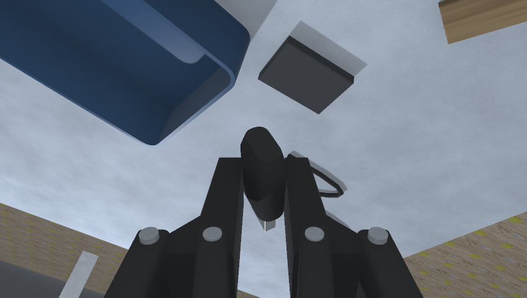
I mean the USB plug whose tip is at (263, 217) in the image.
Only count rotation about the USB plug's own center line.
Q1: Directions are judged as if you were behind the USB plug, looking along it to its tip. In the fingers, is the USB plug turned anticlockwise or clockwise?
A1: Anticlockwise

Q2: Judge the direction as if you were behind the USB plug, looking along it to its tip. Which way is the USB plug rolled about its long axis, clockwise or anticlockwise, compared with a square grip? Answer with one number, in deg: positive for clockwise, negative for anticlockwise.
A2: -27

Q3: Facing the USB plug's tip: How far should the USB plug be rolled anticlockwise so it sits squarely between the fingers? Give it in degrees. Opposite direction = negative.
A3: +27

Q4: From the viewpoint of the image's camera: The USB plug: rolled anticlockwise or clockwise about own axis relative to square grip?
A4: Anticlockwise
